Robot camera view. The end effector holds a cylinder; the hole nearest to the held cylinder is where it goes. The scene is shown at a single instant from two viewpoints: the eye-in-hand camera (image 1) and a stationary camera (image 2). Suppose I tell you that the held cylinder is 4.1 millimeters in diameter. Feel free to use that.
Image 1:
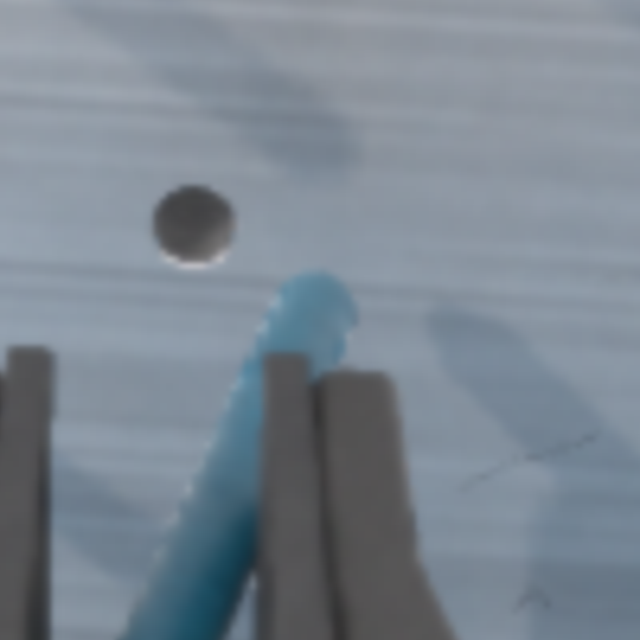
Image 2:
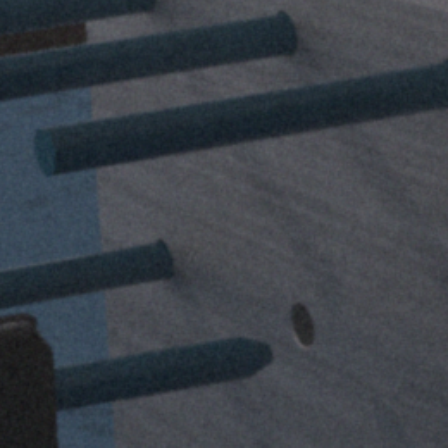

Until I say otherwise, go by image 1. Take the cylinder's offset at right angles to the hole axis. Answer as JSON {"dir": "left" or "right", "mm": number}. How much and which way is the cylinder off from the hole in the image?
{"dir": "right", "mm": 6.8}

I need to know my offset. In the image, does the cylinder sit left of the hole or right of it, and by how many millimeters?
Right of it, 6.8 mm

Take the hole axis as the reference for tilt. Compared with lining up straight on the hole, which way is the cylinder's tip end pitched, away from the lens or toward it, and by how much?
Toward the lens, 2°

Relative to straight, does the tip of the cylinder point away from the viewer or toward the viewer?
toward

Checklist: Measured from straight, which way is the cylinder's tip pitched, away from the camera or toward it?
The tip is pitched 2° toward the camera.

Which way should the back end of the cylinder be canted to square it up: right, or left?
It should be canted right.

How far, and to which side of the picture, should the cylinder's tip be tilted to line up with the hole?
10° to the left

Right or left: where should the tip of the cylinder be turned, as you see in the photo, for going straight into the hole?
left
